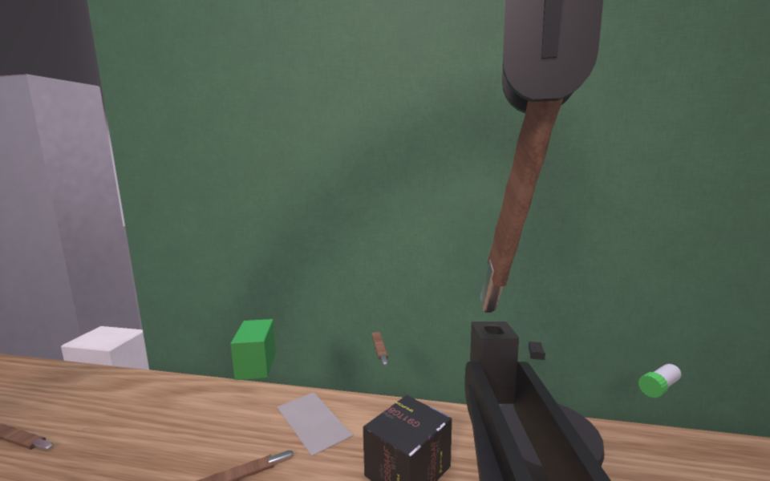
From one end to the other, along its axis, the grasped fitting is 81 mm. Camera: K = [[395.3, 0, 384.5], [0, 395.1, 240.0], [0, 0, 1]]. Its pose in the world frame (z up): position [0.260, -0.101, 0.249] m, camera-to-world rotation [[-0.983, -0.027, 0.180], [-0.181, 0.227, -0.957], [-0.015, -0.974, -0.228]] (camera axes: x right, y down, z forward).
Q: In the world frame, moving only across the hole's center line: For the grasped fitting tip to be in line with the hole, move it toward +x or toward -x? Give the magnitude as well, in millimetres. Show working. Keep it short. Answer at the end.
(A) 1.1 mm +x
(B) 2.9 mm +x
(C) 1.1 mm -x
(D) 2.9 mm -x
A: Move to the right ≈ 2.8 mm, along [-1.00, 0.09, 0.00]
Move away from the viewer ≈ 0.7 mm, along [-0.09, -0.99, -0.07]
x: 2.8 × -1.0 + 0.7 × -0.09 = -2.9 mm
Final answer: D
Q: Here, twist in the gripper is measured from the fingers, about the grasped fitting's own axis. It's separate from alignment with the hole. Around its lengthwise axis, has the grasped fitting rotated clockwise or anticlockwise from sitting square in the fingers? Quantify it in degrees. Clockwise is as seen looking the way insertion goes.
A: 18 degrees anticlockwise
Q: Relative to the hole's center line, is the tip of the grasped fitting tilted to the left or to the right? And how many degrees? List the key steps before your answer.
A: Tip at (486, 307)
50 mm back along its center line: (521, 182)
If it were straight, that would be at (493, 161)
The difference has a component of 27.3 px to the right
At about 3.5 px/mm, that's 27.3 / 3.5 = 7.8 mm
Its rear end leans asin(7.8 / 50) = 9° that way, so its tip points to the left
Final answer: 9 degrees left
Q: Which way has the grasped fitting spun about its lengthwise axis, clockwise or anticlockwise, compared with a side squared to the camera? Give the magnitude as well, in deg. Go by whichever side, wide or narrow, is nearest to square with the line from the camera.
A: 21 degrees anticlockwise
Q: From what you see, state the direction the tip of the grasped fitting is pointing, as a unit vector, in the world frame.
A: [0.12, -0.41, -0.90]
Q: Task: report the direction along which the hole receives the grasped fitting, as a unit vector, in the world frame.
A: [0.00, 0.07, -1.00]
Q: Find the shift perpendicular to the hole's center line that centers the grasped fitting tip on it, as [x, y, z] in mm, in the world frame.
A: [-2.8, -0.5, 0.0]
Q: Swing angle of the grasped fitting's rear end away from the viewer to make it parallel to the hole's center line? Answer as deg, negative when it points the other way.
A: 27
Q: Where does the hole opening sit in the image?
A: (494, 329)
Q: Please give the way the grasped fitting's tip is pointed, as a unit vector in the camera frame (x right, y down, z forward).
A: [-0.03, 0.78, 0.62]
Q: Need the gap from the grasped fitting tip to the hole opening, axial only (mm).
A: 7.8
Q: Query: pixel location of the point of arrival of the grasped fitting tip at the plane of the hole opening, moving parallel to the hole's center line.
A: (485, 329)
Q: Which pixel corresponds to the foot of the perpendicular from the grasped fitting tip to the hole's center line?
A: (495, 307)
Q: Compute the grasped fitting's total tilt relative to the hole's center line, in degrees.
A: 29
